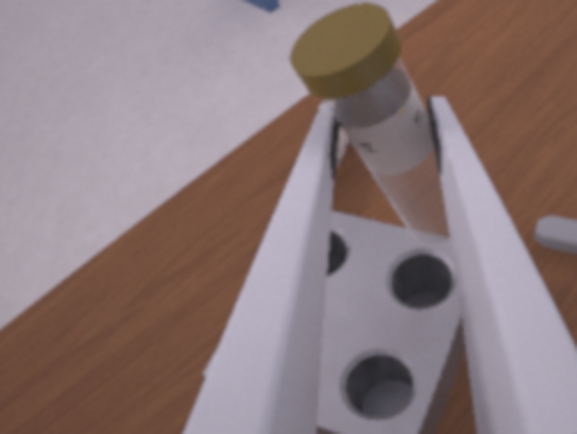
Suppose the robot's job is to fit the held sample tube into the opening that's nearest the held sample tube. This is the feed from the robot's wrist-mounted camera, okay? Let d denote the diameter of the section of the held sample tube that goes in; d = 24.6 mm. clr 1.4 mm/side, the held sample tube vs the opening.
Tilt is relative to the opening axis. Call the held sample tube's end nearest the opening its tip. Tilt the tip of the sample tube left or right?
Left

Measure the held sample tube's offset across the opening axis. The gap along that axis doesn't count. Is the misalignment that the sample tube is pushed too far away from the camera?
Yes

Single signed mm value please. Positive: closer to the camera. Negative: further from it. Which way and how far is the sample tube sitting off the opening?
-2.8

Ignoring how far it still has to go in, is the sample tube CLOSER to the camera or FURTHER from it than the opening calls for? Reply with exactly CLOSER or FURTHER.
FURTHER

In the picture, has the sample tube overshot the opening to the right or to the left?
It has overshot to the right.

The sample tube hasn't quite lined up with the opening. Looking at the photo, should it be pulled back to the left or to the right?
It should be pulled back to the left.
